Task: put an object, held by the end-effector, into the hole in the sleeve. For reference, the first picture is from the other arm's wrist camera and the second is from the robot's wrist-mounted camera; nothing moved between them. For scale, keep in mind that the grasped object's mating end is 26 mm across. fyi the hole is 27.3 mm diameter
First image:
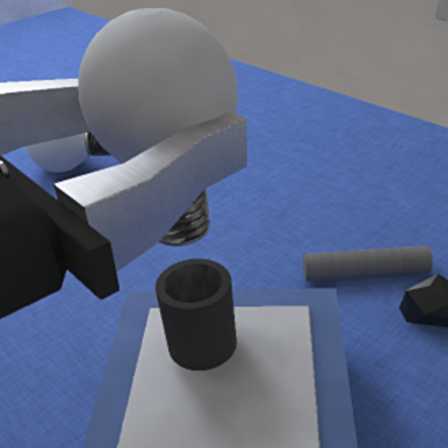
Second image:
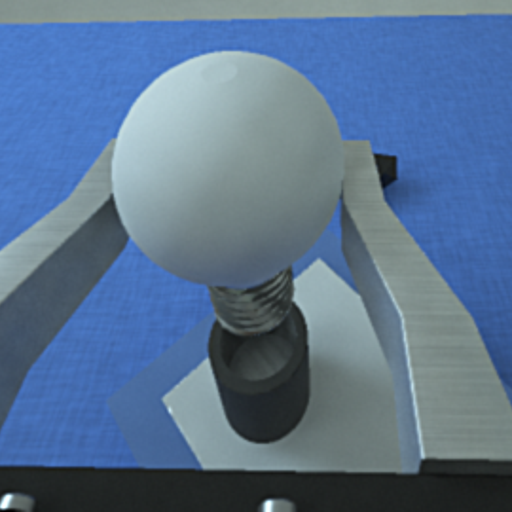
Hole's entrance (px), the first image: [193, 282]
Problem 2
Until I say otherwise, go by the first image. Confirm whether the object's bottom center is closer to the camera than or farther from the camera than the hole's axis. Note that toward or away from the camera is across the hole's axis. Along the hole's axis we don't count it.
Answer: Closer
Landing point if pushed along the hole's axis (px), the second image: [261, 347]
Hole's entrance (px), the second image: [258, 337]
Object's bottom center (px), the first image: [180, 229]
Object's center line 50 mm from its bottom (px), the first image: [163, 117]
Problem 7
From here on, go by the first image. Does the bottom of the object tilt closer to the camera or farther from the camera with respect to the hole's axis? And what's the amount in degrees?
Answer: Closer, 1 degree
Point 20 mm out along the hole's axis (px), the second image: [253, 307]
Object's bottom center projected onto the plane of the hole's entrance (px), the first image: [189, 287]
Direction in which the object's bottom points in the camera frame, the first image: [0.03, 0.76, 0.65]
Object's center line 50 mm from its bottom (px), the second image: [236, 185]
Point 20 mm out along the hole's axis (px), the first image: [188, 248]
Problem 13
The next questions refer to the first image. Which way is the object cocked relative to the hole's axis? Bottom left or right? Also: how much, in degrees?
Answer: Left, 1 degree
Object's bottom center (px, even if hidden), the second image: [253, 295]
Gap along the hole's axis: 33.6 mm
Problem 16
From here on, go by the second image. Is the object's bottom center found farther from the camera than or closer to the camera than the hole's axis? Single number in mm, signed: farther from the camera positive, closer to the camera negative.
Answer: -3.8
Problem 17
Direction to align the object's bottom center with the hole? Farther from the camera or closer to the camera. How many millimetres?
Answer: Farther, 3.8 mm
